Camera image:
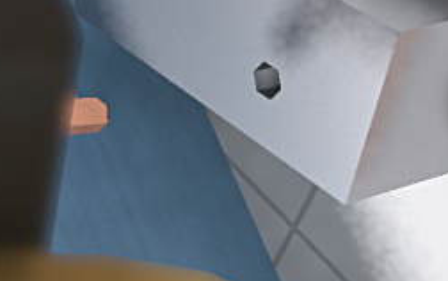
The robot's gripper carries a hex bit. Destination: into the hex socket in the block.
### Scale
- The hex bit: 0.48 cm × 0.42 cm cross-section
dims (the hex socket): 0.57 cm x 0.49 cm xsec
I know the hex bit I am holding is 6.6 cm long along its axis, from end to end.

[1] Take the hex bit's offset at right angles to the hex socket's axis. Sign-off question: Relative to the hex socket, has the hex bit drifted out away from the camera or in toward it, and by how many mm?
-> Out away from the camera, 5.0 mm

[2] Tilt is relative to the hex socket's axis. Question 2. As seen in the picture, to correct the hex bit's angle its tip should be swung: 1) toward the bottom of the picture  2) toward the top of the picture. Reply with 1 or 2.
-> 2
